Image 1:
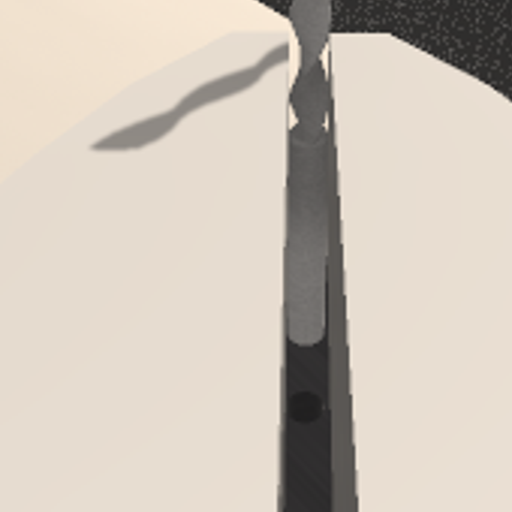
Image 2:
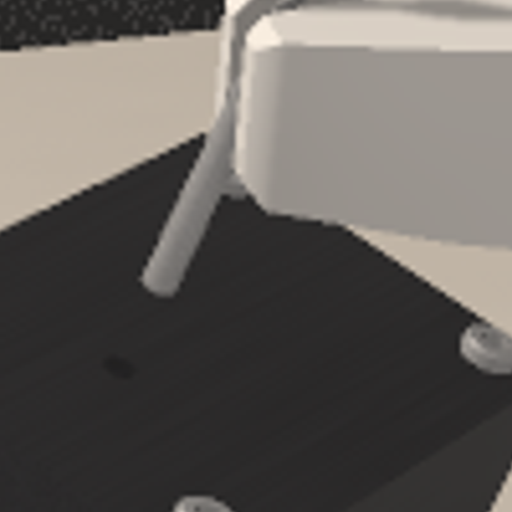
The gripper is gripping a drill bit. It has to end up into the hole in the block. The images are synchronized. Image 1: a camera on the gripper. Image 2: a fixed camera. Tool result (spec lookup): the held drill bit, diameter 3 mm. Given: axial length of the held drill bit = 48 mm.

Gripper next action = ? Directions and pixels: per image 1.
It's lined up and straight, so push it straight in.
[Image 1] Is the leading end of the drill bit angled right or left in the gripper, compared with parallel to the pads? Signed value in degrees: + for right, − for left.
0
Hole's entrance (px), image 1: x=304, y=407
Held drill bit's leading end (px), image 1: x=305, y=333
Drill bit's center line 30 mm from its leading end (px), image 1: x=309, y=41
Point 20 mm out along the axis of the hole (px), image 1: x=307, y=231
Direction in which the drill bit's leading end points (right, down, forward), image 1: [-0.02, 0.84, 0.54]
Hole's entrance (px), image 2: x=120, y=367
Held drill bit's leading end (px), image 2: x=157, y=287
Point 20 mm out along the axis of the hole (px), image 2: x=209, y=179
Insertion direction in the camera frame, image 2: [-0.46, 0.79, 0.40]
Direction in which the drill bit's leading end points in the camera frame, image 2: [-0.46, 0.79, 0.40]
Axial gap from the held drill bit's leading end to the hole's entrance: 9 mm
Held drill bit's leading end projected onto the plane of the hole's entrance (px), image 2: x=119, y=367
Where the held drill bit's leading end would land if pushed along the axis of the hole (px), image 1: x=304, y=406
